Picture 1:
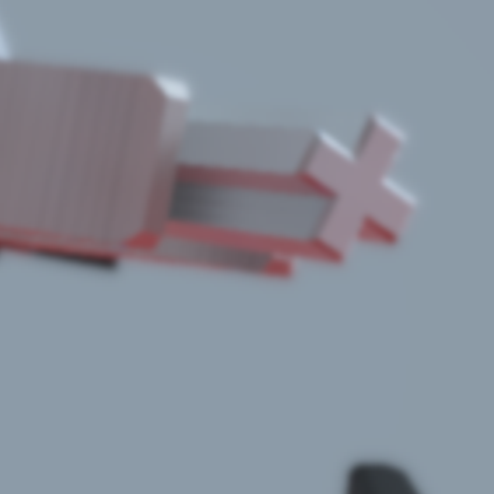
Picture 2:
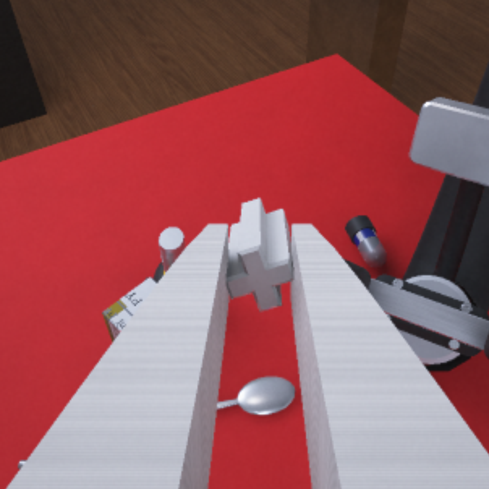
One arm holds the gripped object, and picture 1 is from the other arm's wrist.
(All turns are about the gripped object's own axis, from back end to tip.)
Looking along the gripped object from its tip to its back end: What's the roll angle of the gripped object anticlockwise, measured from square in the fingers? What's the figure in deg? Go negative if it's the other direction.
-19
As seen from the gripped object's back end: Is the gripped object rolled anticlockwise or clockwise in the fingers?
anticlockwise
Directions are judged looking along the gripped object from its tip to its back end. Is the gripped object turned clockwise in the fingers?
yes
